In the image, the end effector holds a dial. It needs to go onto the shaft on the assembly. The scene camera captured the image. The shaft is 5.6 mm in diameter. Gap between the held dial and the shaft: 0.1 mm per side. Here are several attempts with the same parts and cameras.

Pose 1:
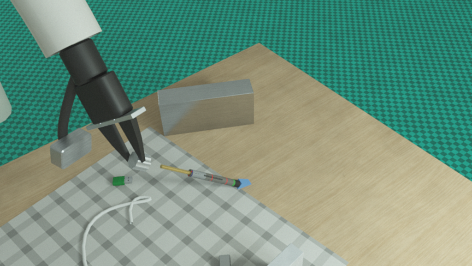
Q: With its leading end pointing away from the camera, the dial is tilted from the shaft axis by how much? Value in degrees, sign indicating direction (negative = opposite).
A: 0

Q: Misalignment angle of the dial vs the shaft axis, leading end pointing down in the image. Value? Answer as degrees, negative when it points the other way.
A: 0
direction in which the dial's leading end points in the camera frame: [0.71, 0.23, 0.67]
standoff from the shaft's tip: 25.2 mm

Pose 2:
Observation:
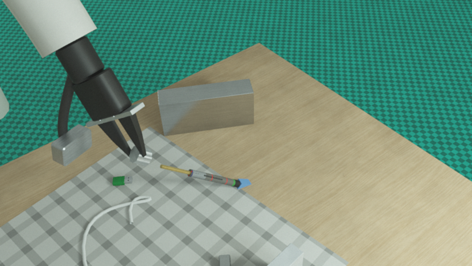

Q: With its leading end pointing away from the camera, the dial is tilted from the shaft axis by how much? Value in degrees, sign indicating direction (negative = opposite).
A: 0

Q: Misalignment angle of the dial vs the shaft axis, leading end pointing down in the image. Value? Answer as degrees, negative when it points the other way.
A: 1
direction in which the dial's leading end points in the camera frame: [0.71, 0.24, 0.67]
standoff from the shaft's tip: 21.3 mm

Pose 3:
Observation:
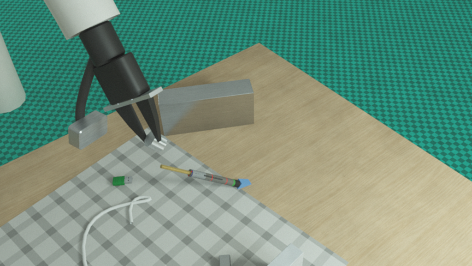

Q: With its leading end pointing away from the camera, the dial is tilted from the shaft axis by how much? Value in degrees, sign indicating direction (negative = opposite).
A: -3

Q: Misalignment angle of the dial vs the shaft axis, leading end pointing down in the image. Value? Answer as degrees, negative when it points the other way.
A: 11
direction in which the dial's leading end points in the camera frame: [0.68, 0.41, 0.61]
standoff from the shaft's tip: 4.2 mm

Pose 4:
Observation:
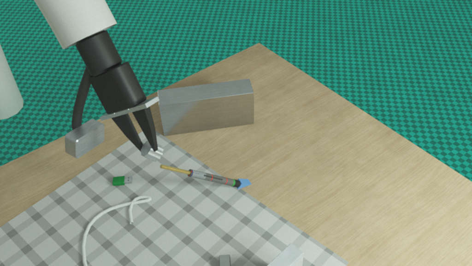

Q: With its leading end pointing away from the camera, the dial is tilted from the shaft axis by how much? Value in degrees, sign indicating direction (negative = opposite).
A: -2

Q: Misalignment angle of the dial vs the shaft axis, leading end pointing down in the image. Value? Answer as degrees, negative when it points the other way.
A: 9
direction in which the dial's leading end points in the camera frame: [0.68, 0.38, 0.62]
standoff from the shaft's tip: 5.5 mm

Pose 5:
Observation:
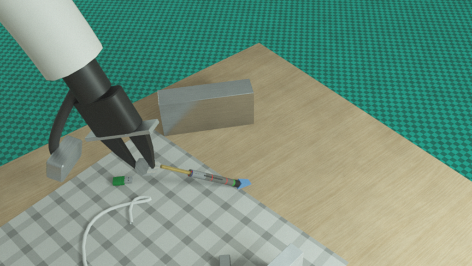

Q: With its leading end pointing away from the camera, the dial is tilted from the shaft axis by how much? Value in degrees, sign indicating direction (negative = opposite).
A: 16

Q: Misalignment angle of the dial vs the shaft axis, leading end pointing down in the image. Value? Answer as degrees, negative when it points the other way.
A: -10
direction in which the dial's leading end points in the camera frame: [0.52, 0.02, 0.85]
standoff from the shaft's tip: 14.2 mm

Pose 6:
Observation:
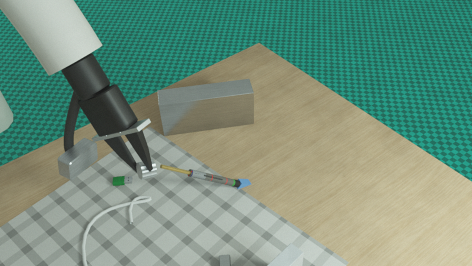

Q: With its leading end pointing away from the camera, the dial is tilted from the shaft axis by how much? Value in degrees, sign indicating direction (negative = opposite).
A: -13

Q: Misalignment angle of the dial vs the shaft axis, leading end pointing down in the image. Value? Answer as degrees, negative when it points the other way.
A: -25
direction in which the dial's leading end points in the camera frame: [0.85, -0.19, 0.49]
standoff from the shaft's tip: 10.6 mm

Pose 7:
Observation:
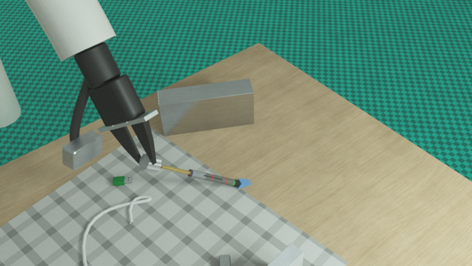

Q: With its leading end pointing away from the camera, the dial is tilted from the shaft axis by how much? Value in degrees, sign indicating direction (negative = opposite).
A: 0

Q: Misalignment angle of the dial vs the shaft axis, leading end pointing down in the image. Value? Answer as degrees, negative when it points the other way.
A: -2
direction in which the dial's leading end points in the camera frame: [0.72, 0.19, 0.67]
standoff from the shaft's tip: 7.7 mm

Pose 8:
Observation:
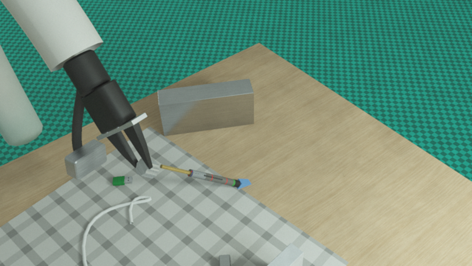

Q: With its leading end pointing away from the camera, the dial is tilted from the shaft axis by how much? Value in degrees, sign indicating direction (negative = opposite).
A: 8

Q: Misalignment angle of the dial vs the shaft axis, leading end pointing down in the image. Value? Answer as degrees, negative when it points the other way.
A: 2
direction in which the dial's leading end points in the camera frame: [0.60, 0.25, 0.76]
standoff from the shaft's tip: 13.1 mm
